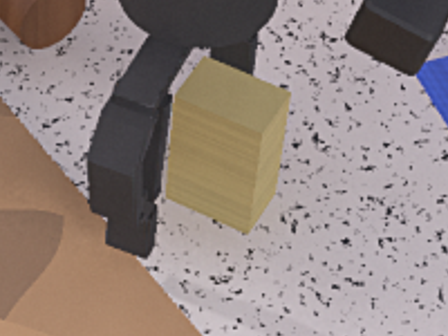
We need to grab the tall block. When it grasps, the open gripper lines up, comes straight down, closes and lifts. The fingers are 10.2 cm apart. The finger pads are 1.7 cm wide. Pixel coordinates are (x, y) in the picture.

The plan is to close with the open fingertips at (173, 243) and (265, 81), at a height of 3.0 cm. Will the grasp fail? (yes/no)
no
